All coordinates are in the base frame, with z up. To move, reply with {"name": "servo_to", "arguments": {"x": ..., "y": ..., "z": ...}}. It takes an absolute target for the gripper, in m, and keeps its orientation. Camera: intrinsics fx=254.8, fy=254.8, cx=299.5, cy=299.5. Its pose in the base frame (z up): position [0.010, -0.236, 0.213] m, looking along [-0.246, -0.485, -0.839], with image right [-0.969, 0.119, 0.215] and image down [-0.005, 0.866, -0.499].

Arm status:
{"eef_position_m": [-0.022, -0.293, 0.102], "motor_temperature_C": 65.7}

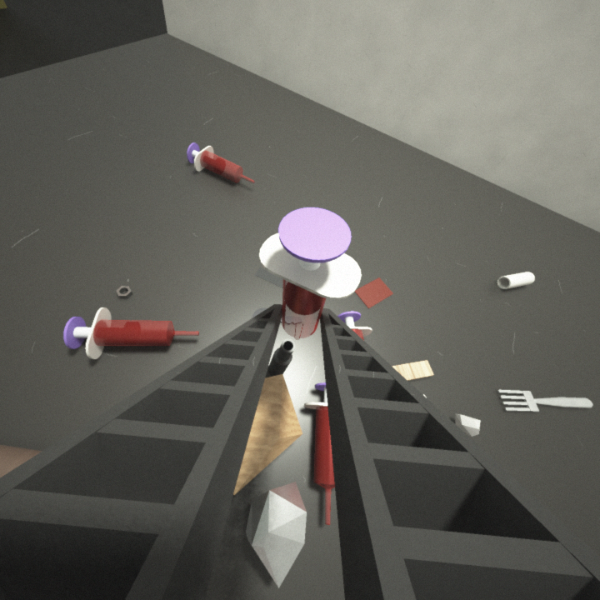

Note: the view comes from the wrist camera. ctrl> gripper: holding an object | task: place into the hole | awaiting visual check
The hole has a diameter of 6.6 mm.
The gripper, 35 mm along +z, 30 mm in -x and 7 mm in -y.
{"name": "servo_to", "arguments": {"x": -0.052, "y": -0.300, "z": 0.137}}
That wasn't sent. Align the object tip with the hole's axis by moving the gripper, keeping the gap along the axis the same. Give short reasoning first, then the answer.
Now at [-0.022, -0.293, 0.102]
Move by [0.002, -0.001, 0.000]
x: -0.022 + 0.002 = -0.020
y: -0.293 - 0.001 = -0.294
z: 0.102 + 0.000 = 0.102
Answer: {"name": "servo_to", "arguments": {"x": -0.020, "y": -0.294, "z": 0.102}}
